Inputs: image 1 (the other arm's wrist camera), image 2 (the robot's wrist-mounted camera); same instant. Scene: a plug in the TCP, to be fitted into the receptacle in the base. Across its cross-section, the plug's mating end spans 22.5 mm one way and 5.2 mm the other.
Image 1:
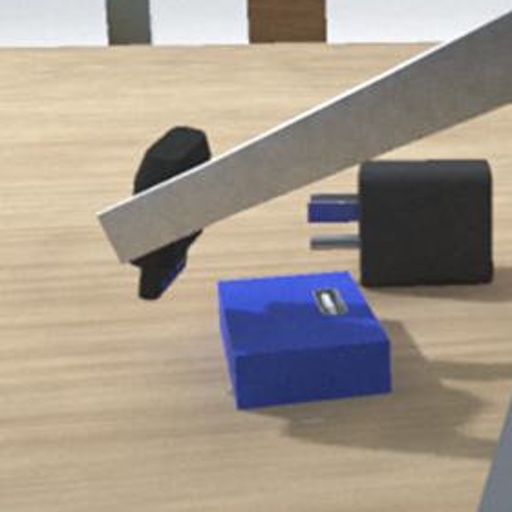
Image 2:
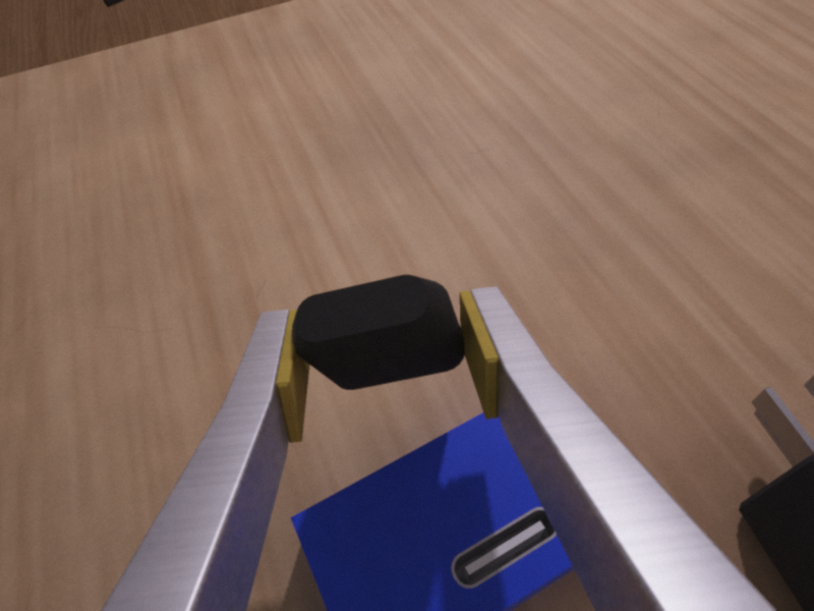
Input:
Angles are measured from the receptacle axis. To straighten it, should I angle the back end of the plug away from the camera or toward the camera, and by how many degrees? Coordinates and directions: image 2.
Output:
Away from the camera, 14 degrees
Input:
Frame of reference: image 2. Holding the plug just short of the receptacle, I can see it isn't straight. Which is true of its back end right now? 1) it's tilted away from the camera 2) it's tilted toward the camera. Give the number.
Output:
2
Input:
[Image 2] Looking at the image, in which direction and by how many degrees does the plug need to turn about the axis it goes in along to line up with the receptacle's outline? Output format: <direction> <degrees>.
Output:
counterclockwise 22
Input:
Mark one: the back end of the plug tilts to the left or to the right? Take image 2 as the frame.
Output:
left
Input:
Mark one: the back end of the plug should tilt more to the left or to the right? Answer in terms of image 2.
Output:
right
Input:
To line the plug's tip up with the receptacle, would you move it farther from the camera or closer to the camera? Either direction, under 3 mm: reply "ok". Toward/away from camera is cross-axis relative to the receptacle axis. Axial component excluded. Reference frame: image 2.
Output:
closer
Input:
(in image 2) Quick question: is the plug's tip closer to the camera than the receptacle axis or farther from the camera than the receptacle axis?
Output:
farther
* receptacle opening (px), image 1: (329, 301)
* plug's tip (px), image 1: (162, 280)
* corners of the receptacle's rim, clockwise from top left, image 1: (313, 290), (333, 288), (346, 312), (324, 314)
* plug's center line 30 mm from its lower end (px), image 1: (173, 170)
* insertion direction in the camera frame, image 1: [-0.01, 0.98, 0.20]
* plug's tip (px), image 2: (406, 368)
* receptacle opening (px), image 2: (505, 546)
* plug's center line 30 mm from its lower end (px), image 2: (371, 323)
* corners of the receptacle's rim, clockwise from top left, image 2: (449, 563), (544, 505), (560, 530), (464, 590)
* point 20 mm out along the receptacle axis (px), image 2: (514, 519)
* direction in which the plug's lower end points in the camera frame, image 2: [0.20, 0.37, 0.91]
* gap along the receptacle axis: 9 mm
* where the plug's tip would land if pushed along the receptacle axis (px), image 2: (409, 386)
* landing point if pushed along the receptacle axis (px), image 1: (164, 315)
